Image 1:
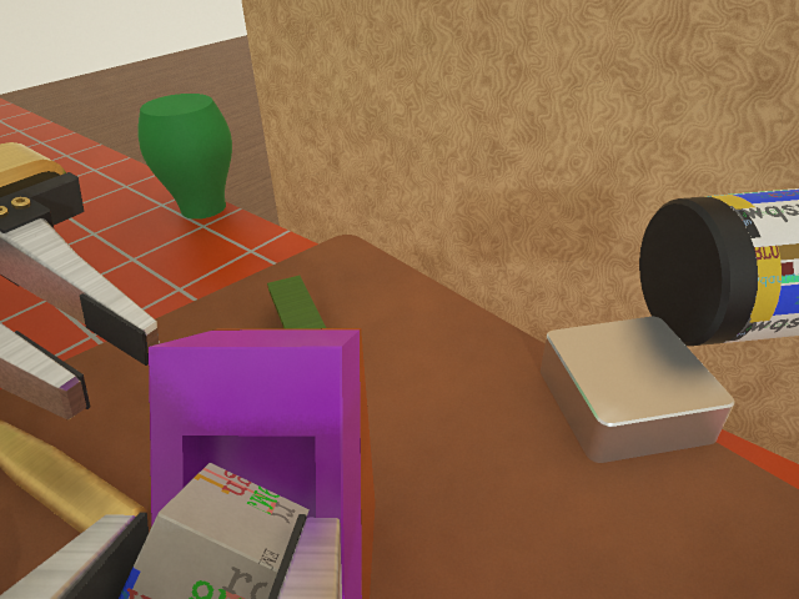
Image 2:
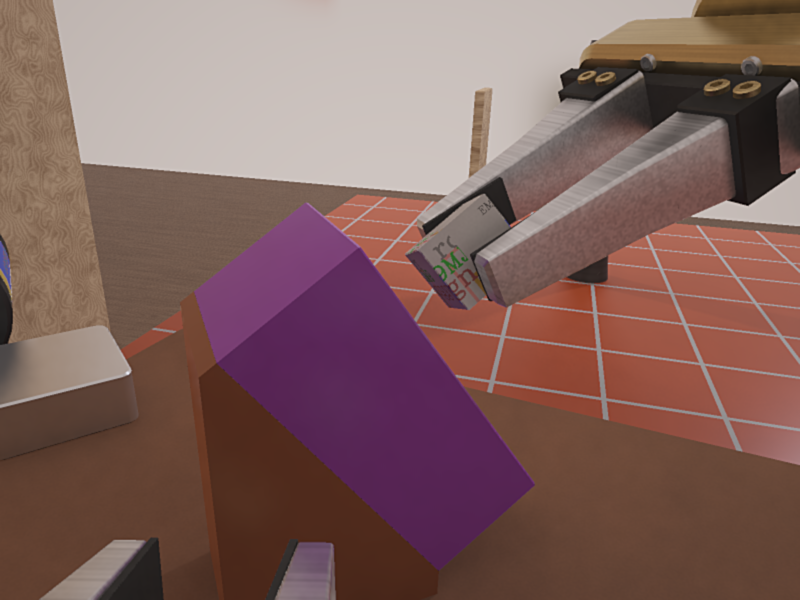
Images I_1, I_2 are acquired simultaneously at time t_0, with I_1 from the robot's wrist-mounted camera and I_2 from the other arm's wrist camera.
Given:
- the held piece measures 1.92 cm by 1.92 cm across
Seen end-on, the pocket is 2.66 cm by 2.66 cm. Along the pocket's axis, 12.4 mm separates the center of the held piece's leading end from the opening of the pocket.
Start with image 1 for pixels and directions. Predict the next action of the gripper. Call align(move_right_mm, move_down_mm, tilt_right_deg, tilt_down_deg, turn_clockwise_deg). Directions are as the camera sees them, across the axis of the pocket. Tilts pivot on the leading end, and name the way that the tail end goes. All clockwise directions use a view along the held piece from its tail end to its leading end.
align(-1.5, -0.6, -2, 0, -26)

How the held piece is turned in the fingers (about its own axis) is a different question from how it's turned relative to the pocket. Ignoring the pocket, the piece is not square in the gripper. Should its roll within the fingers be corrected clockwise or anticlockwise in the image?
Anticlockwise

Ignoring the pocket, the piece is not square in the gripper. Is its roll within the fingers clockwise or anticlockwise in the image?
Clockwise
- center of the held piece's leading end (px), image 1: (236, 534)
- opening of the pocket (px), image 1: (249, 502)
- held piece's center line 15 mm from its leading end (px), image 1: (207, 580)
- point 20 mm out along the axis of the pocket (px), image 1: (212, 552)
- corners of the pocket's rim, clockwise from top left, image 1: (182, 435), (315, 436), (316, 570), (184, 567)
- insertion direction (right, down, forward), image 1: [0.05, -0.02, 1.00]
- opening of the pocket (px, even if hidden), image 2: (398, 312)
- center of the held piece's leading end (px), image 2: (434, 281)
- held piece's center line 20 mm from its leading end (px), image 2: (491, 231)
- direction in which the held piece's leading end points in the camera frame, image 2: [-0.75, 0.65, -0.12]
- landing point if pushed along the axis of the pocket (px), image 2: (397, 311)
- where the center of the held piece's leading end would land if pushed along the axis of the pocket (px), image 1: (256, 505)

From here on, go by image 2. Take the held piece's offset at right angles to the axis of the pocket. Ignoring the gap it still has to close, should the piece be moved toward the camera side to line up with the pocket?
Yes

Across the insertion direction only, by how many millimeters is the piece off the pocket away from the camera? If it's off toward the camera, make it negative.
+2 mm
